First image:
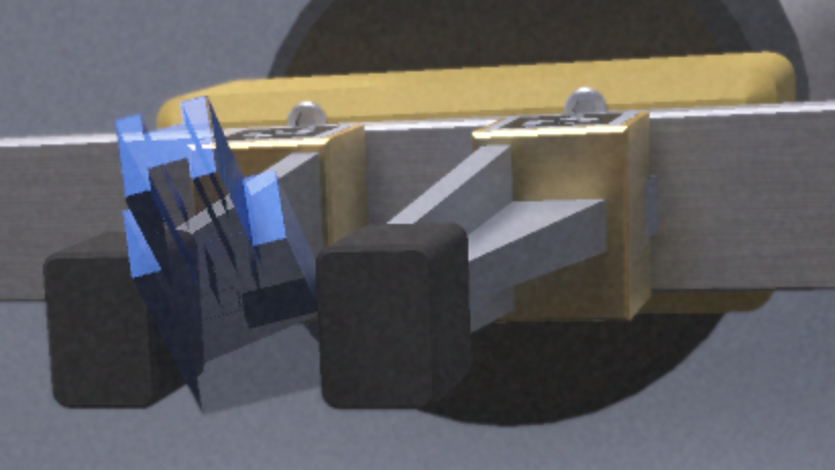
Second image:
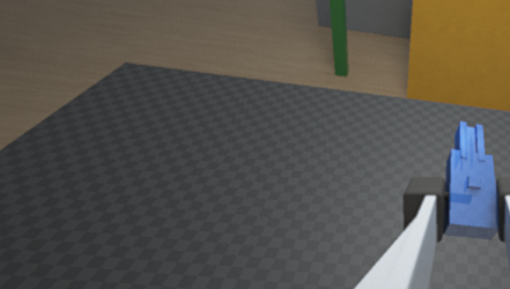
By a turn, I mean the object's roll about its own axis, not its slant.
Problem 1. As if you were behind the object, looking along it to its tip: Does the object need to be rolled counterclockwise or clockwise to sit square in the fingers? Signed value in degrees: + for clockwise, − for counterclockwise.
-16
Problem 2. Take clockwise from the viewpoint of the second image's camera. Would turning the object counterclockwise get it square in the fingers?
yes
